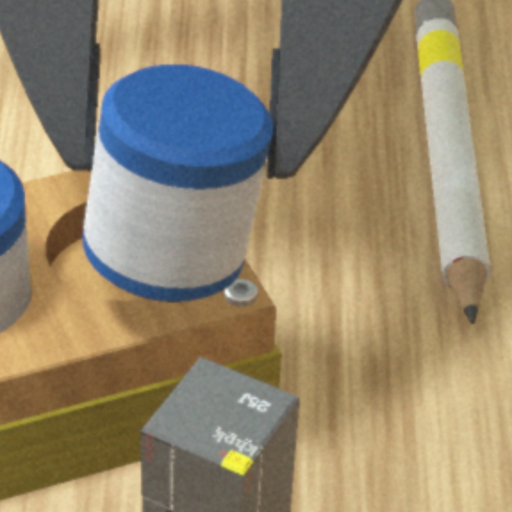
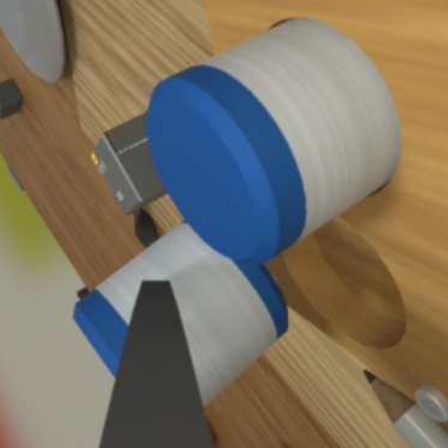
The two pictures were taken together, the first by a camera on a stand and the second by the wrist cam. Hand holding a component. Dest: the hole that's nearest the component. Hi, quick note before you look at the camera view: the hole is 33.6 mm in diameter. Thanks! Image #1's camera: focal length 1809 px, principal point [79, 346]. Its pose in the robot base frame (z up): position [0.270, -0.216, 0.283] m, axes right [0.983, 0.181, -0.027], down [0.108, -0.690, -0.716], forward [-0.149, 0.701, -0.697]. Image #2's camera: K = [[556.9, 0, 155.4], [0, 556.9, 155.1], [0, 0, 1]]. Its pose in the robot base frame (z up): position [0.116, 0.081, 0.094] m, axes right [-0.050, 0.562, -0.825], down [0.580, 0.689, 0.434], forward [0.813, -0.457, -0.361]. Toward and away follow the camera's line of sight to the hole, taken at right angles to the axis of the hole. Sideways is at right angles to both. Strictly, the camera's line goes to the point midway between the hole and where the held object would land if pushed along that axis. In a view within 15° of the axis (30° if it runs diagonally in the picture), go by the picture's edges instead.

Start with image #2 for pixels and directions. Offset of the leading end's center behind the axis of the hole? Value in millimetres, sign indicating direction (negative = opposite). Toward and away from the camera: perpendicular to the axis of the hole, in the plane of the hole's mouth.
13

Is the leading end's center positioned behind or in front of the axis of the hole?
behind

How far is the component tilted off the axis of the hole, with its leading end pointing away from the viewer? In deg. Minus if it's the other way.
-6

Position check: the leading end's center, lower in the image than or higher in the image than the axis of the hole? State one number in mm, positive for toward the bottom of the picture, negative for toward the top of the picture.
-12

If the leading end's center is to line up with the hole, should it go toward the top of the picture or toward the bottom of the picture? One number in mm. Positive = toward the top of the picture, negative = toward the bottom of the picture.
-12
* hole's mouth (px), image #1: [125, 246]
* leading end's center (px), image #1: [162, 256]
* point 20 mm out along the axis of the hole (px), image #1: [124, 171]
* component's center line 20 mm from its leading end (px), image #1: [176, 174]
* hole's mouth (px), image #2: [334, 275]
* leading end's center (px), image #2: [241, 268]
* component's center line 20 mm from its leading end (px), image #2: [172, 325]
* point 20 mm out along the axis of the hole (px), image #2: [260, 328]
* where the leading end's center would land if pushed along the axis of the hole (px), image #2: [277, 244]
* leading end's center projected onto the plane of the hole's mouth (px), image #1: [161, 296]
